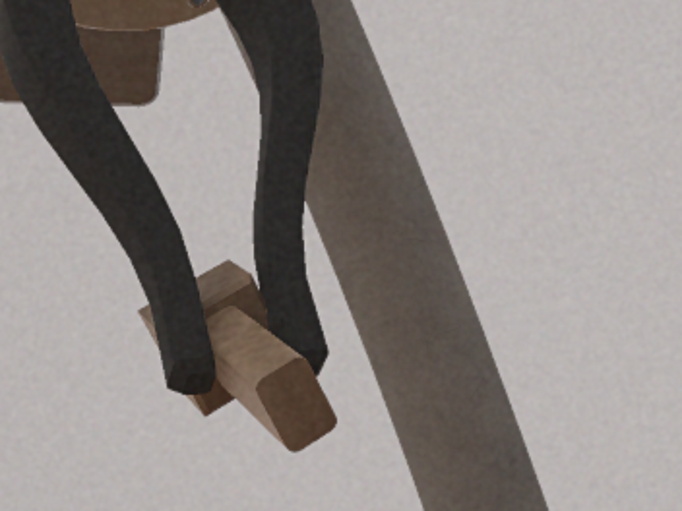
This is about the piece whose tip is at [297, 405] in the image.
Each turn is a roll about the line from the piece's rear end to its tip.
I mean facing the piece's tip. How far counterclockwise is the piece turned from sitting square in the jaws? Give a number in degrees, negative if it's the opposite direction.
+28
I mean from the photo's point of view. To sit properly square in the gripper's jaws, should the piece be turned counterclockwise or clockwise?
clockwise
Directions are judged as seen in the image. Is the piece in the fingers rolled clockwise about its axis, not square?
no
